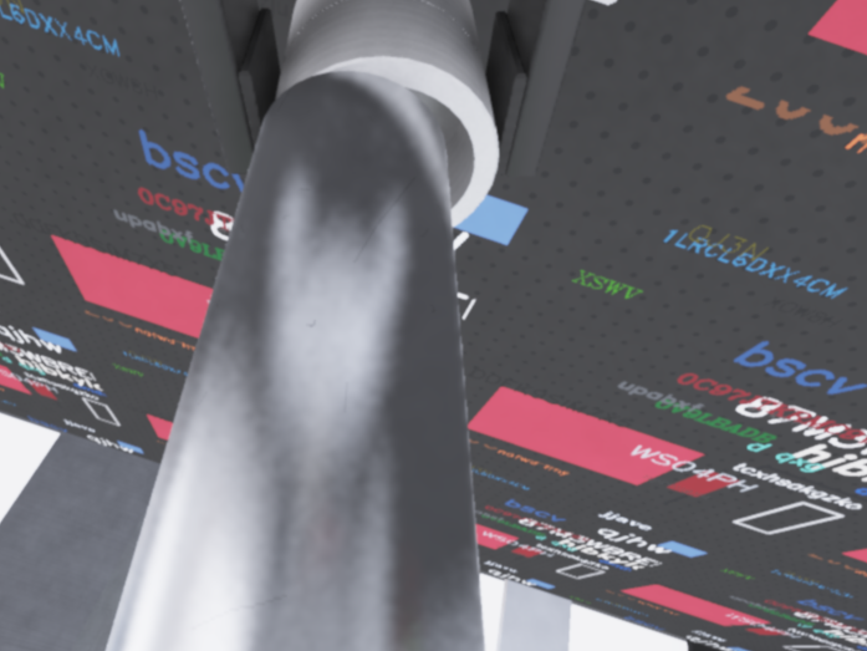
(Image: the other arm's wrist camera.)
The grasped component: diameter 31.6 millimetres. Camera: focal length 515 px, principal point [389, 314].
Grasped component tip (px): [353, 162]
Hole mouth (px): [382, 170]
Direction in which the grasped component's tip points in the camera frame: [0.02, -0.80, 0.61]
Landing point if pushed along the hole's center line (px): [353, 158]
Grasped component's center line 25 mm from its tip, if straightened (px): [346, 277]

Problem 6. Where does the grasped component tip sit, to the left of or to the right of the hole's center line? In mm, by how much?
5.2 mm left

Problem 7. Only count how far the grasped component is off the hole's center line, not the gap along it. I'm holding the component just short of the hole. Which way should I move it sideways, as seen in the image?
Right.

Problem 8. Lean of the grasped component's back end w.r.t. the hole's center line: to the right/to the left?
Left

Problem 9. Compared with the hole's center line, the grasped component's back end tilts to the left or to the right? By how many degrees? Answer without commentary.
2° left

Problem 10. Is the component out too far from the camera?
No

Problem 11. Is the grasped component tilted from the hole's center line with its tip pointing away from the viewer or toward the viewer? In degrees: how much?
2° away

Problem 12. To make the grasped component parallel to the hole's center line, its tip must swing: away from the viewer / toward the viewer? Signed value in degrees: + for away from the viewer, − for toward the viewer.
-2
